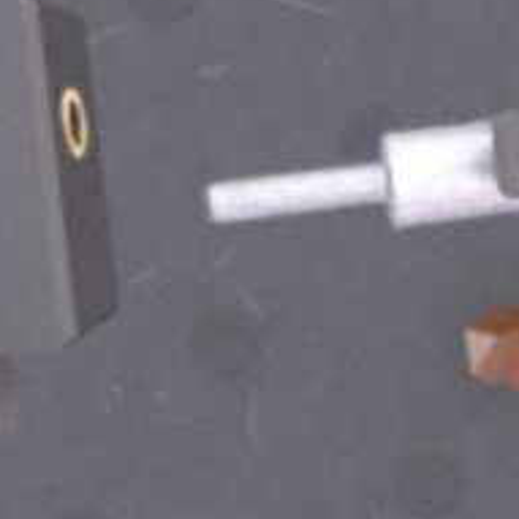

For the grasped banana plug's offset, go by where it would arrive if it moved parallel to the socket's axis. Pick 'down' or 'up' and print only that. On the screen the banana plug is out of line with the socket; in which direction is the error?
down
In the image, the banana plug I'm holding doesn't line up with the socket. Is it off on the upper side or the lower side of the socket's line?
lower
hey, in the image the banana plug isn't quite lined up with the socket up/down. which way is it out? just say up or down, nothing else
down
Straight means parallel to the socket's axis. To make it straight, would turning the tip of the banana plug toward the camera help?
No
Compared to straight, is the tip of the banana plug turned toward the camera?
Yes
